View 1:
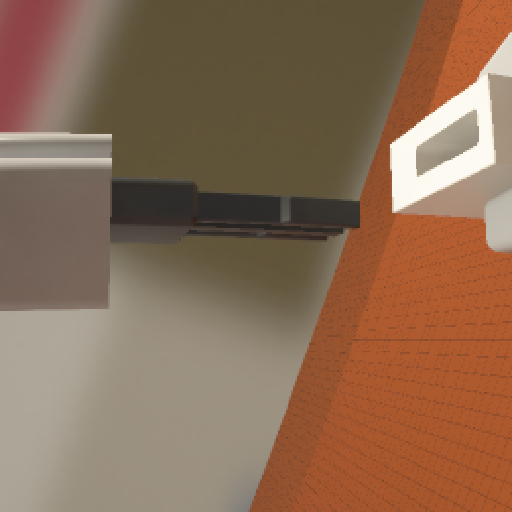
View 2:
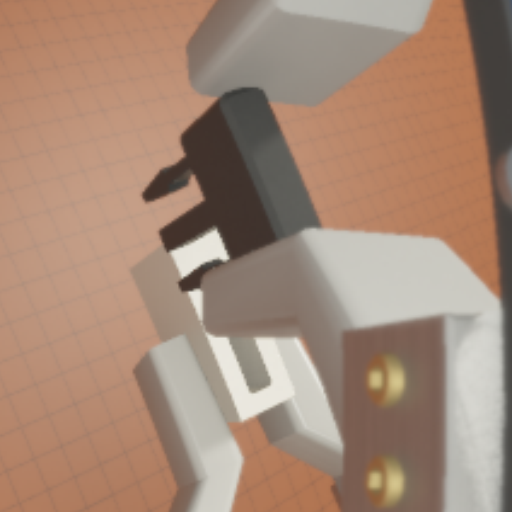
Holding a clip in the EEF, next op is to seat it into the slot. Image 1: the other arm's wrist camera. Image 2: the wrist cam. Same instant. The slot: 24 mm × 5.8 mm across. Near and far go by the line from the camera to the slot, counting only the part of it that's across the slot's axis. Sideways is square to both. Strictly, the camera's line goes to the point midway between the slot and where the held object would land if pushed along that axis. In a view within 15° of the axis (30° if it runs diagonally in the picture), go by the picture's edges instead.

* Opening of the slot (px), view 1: (444, 145)
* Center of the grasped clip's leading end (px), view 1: (340, 222)
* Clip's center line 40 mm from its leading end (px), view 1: (126, 213)
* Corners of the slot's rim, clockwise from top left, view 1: (414, 147), (476, 107), (479, 143), (416, 178)
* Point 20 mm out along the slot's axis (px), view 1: (328, 136)
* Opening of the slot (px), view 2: (240, 336)
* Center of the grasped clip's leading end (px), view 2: (172, 238)
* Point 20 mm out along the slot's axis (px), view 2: (279, 325)
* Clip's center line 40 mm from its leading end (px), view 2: (254, 188)
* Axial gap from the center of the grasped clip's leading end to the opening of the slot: 11.0 mm
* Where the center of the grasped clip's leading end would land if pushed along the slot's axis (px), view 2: (157, 250)
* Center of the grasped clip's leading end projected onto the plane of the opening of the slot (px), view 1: (394, 225)

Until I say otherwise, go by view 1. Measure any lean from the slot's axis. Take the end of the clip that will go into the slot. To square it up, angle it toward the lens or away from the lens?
Toward the lens

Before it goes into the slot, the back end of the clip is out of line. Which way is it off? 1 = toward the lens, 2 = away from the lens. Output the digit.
1

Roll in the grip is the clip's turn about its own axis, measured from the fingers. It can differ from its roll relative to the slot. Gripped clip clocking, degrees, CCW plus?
+21°

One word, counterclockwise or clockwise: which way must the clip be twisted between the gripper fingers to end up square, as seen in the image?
clockwise

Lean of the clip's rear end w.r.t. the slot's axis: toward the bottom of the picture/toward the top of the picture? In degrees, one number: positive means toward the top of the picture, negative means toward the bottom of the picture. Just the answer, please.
+1

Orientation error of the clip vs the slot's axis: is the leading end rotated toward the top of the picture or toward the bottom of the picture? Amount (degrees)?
Down, 1 degree

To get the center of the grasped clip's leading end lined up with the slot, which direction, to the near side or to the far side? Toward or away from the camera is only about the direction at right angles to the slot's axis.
Near side

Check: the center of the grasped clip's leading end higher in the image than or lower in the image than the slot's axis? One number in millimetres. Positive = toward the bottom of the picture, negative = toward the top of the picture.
+14.8

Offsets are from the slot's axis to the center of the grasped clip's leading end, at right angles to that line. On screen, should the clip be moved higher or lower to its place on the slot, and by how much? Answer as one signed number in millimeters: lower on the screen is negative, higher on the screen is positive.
+14.8 mm
